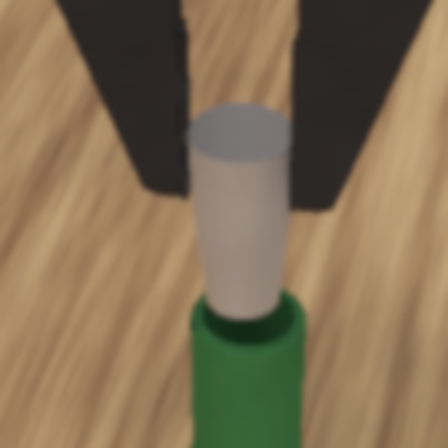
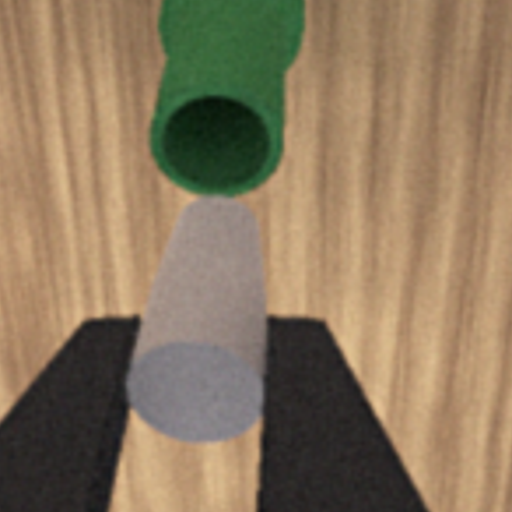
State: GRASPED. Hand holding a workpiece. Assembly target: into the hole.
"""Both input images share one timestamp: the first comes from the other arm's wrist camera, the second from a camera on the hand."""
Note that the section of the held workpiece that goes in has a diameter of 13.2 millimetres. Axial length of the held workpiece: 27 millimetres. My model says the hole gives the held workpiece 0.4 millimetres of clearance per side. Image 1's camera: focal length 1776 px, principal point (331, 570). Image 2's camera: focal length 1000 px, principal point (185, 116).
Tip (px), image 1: (242, 295)
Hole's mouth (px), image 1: (248, 315)
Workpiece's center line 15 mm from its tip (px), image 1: (241, 208)
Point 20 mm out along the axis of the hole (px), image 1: (249, 204)
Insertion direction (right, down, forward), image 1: [-0.04, 0.68, 0.74]
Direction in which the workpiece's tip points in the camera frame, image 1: [-0.03, 0.68, 0.74]
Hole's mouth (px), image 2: (215, 143)
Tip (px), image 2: (217, 230)
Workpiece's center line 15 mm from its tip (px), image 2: (206, 312)
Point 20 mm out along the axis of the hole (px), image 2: (203, 239)
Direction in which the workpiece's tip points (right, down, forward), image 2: [0.11, -0.50, 0.86]
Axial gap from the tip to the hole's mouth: 9.1 mm
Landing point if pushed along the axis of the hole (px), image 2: (222, 188)
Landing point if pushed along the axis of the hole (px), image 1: (242, 344)
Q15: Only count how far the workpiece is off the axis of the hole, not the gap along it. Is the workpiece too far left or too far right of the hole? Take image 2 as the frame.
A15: right
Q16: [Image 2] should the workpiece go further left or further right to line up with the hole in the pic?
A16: further left
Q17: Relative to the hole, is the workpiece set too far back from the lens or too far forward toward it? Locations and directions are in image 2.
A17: Too far back from the lens, 6.7 mm.
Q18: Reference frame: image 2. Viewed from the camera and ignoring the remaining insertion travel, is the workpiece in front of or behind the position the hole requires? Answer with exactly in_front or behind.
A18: behind
